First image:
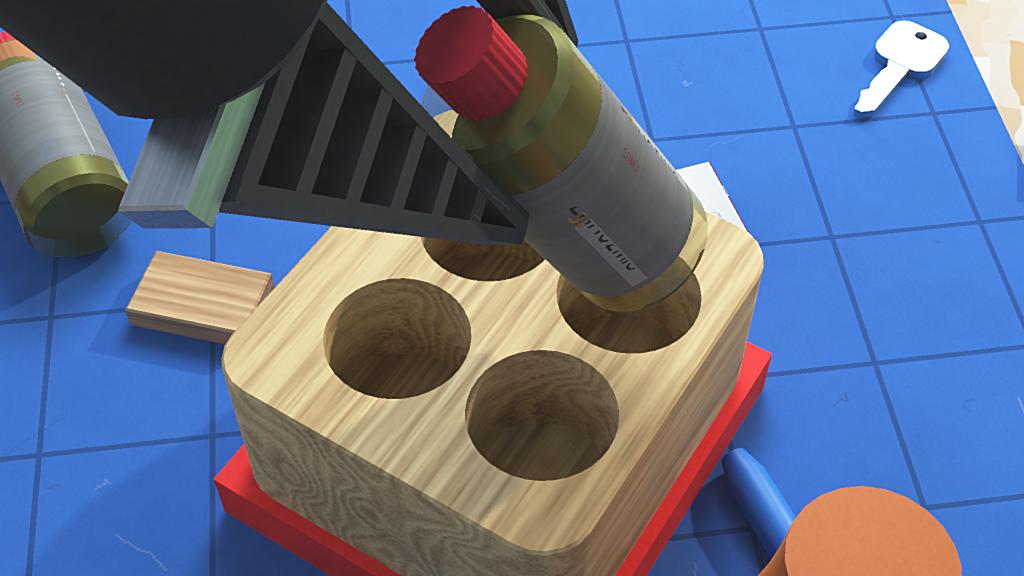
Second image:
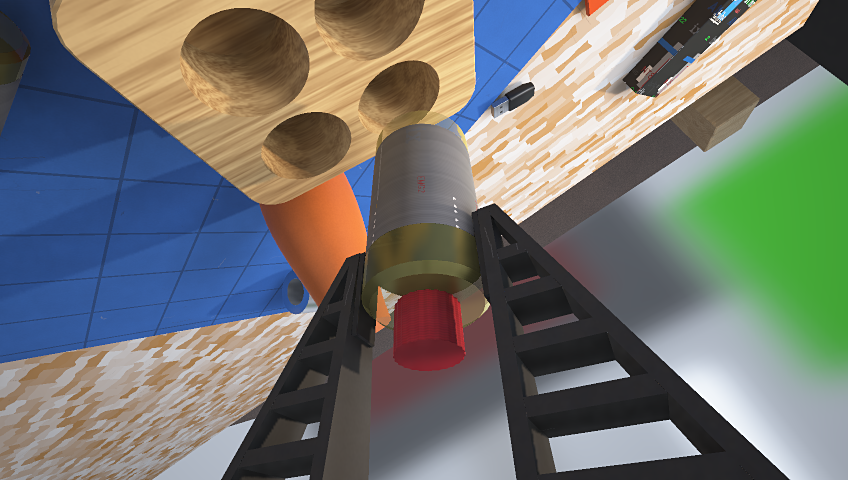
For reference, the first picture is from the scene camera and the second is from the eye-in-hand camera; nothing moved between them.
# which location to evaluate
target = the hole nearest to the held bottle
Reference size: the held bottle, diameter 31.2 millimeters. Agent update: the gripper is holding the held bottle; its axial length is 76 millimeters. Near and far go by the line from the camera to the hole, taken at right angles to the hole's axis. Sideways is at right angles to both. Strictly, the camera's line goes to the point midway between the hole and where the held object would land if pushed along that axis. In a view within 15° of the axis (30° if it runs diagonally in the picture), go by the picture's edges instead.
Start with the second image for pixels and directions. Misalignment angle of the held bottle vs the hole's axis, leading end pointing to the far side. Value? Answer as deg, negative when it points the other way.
+25

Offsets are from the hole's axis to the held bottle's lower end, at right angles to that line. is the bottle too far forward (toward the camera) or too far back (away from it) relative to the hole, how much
too far back, 2 mm

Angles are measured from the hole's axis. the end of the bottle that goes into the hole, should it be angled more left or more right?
left
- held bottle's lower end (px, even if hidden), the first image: x=642, y=248
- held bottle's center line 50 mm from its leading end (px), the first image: x=526, y=123
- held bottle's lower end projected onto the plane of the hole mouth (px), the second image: x=396, y=109
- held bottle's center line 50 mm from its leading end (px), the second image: x=425, y=262
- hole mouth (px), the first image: x=628, y=294
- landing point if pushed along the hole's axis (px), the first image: x=635, y=306
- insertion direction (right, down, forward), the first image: [0.00, 0.60, 0.80]
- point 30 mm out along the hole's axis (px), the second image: x=439, y=161
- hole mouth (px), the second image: x=400, y=100
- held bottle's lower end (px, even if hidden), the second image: x=421, y=148

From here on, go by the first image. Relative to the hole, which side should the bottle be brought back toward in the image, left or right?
Left
